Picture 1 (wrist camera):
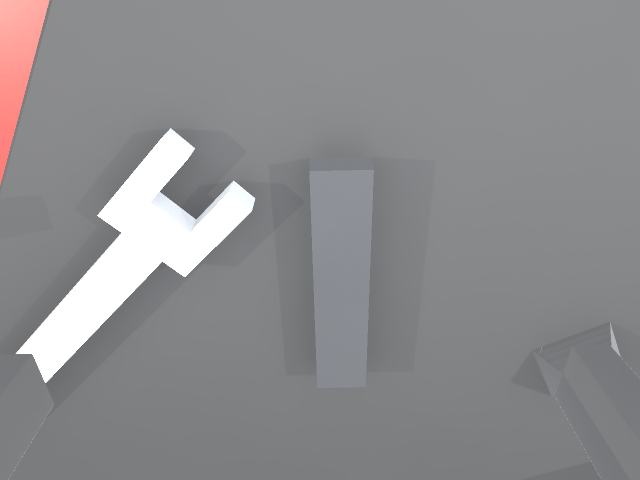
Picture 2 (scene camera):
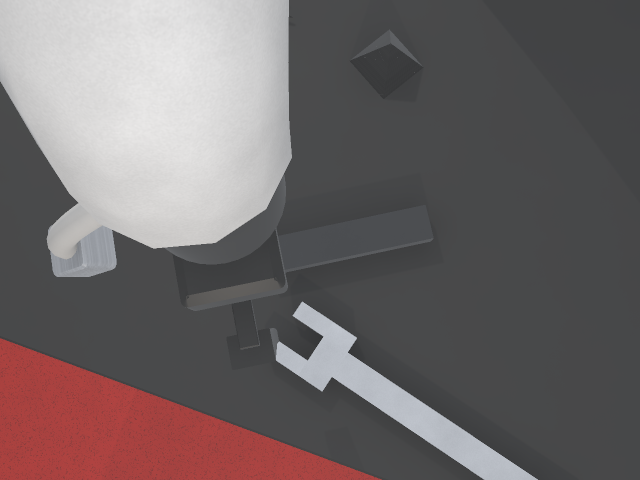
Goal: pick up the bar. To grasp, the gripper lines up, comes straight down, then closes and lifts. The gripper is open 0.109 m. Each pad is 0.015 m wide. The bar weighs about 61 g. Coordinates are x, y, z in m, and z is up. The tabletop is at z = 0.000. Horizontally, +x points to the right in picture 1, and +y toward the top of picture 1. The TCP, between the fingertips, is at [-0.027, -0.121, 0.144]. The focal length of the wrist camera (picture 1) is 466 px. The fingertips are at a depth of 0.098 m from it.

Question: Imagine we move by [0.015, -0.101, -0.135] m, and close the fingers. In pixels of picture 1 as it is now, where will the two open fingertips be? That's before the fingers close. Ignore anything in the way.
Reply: [244, 326] and [435, 323]

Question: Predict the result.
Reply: It's held firmly, and lifts cleanly.

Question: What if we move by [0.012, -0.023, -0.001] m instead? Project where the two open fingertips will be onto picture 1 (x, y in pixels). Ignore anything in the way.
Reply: [127, 446] and [588, 439]

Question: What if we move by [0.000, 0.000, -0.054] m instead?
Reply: [131, 248] and [483, 242]

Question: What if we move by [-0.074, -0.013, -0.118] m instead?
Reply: [19, 198] and [266, 194]
